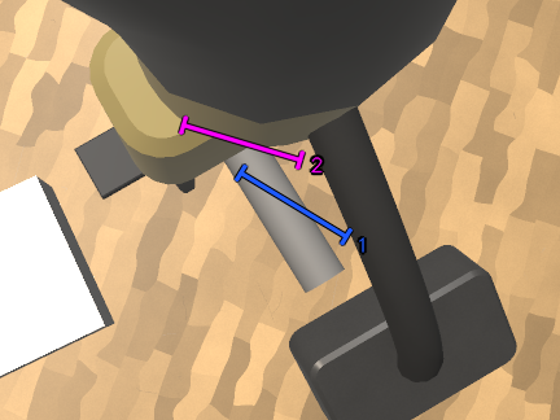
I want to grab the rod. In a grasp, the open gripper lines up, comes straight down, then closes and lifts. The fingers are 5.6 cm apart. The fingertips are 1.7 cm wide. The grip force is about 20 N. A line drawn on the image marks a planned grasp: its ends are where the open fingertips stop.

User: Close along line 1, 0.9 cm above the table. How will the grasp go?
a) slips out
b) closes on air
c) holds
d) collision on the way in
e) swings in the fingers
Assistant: d
